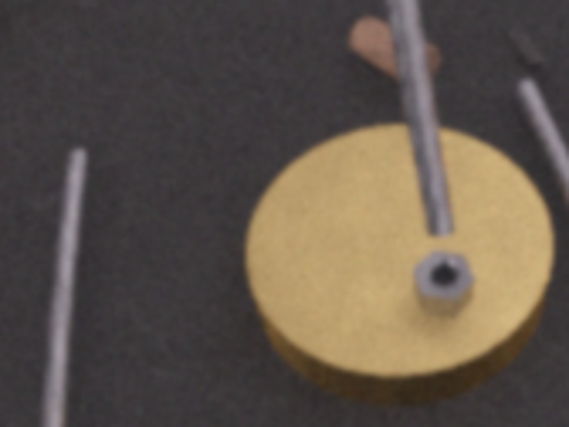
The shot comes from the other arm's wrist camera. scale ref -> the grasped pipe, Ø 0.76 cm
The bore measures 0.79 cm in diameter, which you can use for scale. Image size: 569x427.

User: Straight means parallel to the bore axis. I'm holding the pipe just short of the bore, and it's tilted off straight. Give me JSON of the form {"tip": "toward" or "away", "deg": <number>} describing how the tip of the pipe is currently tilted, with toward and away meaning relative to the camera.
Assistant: {"tip": "toward", "deg": 29}
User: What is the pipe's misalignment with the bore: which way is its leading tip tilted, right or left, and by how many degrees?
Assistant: Right, 9 degrees
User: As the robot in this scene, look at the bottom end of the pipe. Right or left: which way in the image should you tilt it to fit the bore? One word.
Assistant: left
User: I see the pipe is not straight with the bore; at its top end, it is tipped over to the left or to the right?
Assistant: It is tipped to the left.
